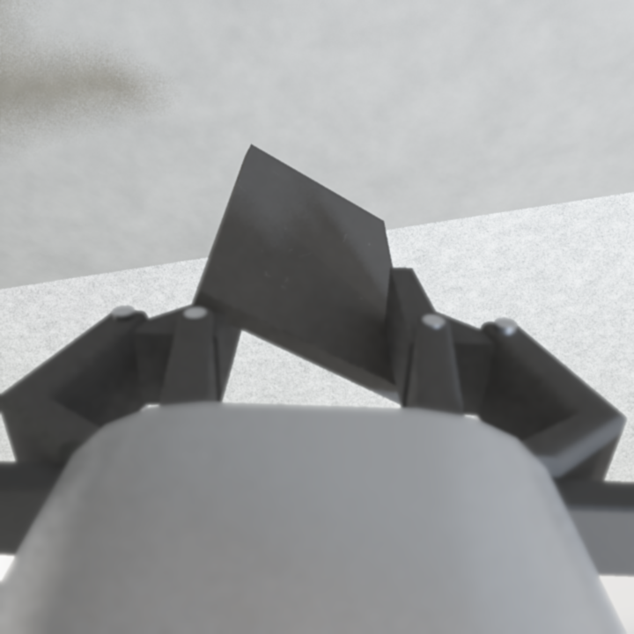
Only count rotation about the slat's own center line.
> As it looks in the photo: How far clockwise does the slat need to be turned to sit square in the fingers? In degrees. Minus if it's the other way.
-29

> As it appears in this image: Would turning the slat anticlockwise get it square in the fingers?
Yes

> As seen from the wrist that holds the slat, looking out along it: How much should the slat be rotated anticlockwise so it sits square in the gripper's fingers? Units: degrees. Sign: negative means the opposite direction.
+29

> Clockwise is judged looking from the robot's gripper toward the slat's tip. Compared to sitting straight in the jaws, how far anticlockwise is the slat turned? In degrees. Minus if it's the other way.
-29
